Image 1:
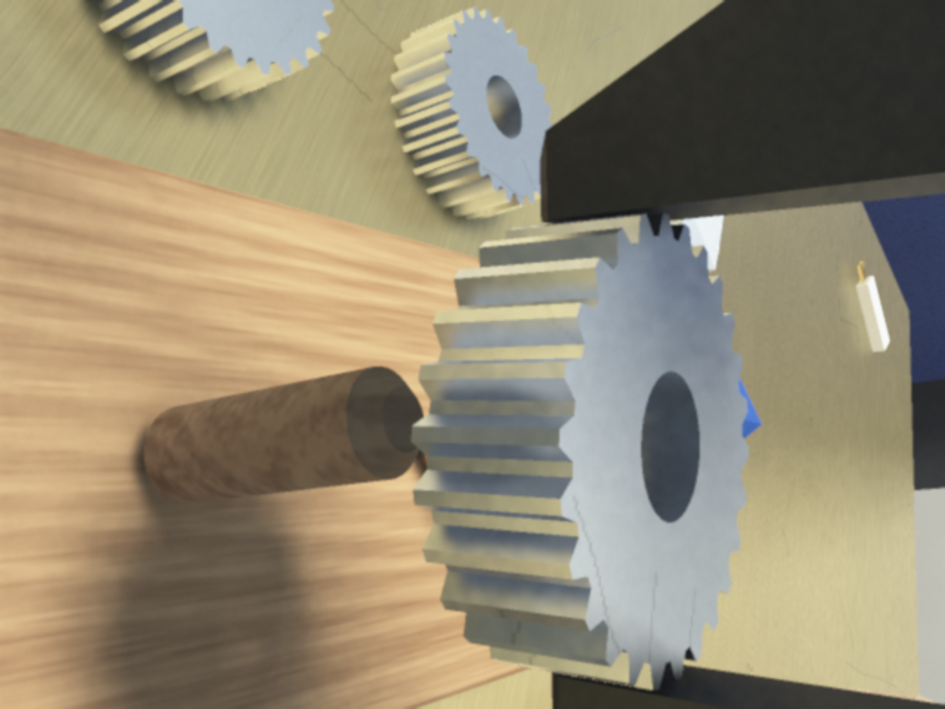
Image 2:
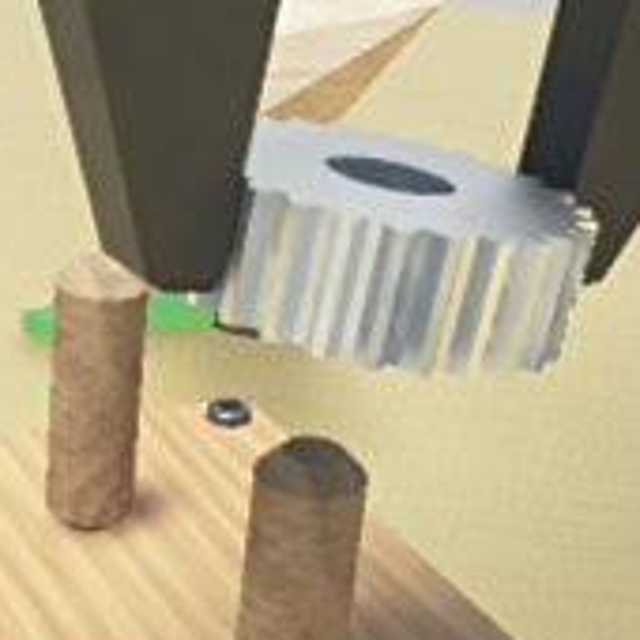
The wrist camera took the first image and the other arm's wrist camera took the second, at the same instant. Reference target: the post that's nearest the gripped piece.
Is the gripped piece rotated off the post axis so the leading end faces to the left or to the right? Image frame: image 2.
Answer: Left
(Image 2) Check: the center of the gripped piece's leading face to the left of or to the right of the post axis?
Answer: Right
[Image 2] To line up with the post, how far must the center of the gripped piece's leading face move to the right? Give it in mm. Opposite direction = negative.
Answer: -2
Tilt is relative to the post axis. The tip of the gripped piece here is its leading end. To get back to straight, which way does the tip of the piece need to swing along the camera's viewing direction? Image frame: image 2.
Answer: Away from the camera
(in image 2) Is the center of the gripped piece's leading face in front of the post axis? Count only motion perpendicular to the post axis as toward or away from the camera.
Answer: No
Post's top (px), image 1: [404, 419]
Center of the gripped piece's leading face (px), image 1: [542, 442]
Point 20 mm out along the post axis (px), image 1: [626, 384]
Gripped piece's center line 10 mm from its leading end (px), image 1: [668, 446]
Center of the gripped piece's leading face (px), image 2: [360, 301]
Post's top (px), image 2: [313, 450]
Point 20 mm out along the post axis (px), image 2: [341, 215]
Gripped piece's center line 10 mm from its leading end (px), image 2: [389, 178]
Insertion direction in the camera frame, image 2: [-0.07, 0.89, 0.46]
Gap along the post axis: 12 mm
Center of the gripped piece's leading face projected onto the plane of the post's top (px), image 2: [343, 440]
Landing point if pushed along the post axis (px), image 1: [413, 459]
